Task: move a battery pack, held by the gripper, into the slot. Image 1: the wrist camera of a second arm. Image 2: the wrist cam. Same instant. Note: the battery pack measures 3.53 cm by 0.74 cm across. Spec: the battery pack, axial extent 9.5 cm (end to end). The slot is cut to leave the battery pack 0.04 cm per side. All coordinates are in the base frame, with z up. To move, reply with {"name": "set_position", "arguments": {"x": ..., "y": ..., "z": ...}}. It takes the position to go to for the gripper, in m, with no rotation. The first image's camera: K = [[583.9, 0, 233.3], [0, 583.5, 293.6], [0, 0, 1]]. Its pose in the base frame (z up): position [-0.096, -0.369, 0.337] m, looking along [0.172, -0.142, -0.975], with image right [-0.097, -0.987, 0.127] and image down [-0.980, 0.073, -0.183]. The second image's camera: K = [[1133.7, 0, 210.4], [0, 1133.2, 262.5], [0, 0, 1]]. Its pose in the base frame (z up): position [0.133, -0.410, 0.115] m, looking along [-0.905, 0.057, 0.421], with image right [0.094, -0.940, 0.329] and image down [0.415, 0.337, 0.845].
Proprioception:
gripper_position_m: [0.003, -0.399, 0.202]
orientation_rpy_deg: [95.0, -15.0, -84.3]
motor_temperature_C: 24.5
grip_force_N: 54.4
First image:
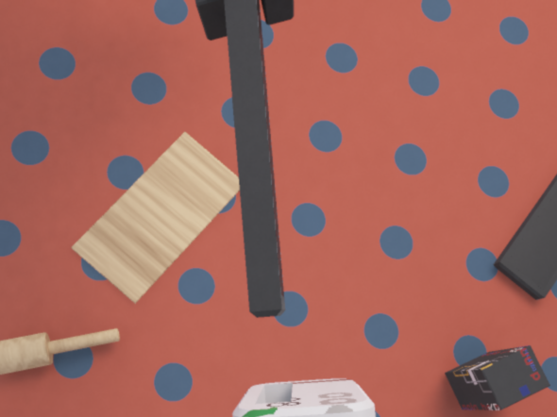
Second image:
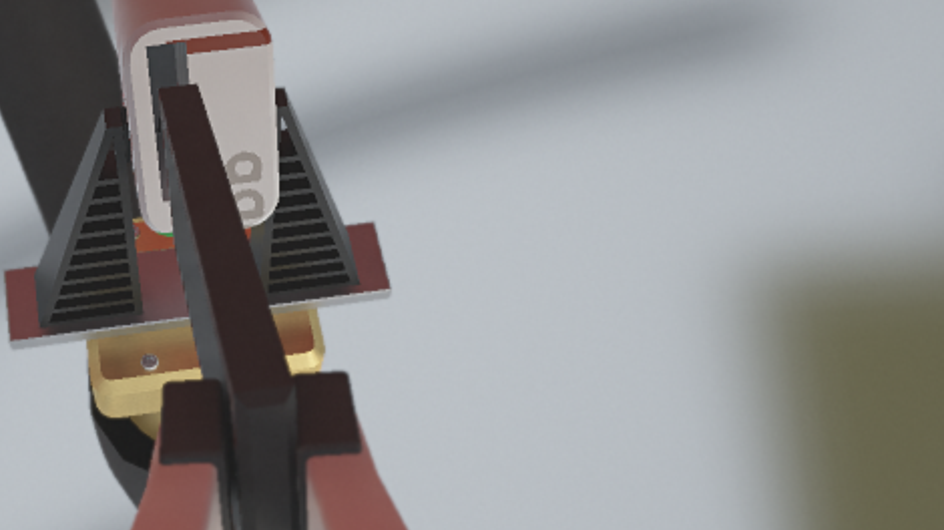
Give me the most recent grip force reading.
54.4 N
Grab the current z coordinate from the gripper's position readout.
0.202 m
